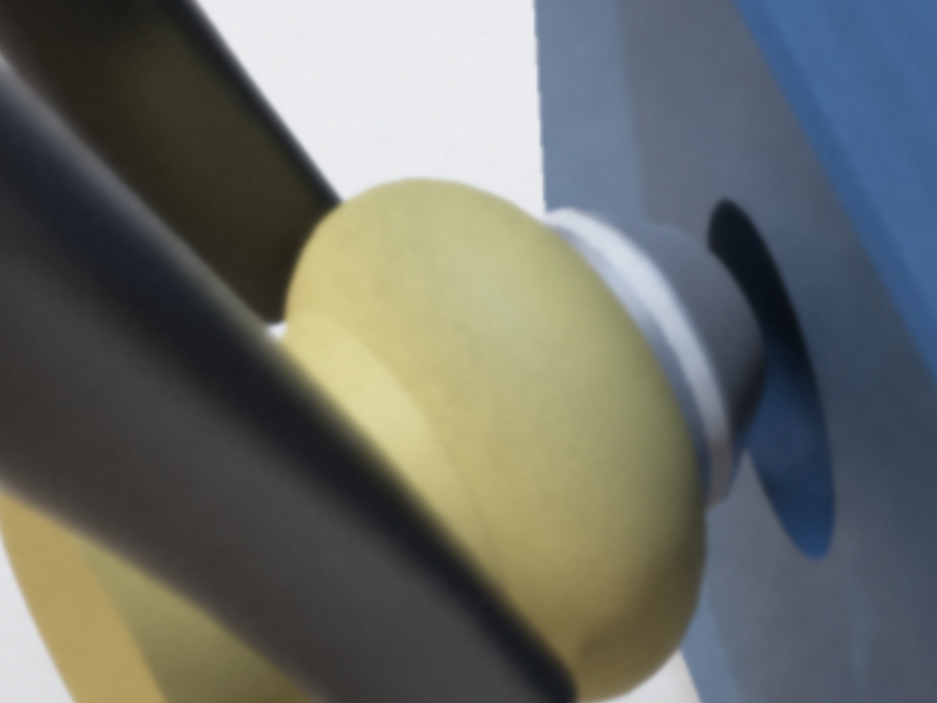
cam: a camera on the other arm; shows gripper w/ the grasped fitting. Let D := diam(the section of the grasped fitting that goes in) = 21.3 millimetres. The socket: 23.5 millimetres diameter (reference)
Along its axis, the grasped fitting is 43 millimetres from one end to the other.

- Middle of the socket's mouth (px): [767, 378]
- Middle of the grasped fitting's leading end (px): [703, 317]
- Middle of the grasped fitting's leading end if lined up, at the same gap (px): [733, 387]
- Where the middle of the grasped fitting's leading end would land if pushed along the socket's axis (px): [736, 308]
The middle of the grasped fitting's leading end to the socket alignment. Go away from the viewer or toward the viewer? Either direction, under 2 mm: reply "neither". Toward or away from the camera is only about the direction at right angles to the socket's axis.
Toward
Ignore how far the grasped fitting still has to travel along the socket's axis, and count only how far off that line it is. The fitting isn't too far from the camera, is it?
Yes, it is.
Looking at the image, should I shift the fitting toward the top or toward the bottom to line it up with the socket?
Shift it toward the bottom of the image.
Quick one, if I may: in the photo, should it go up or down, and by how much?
Down, 4.8 mm
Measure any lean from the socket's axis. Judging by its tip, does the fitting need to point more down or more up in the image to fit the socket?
down
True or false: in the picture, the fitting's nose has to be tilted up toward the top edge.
False
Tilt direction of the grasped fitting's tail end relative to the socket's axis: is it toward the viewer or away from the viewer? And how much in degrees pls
Toward, 13.9 degrees
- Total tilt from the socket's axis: 19.7 degrees
